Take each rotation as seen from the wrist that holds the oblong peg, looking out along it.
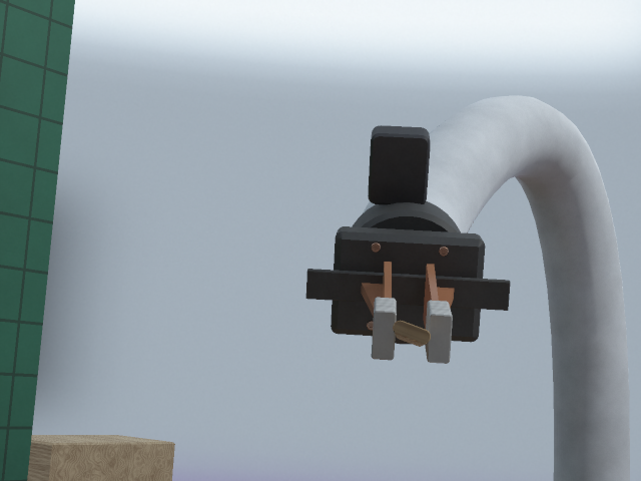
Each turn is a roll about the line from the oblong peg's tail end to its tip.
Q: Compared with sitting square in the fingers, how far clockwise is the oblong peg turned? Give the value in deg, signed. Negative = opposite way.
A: -17.2
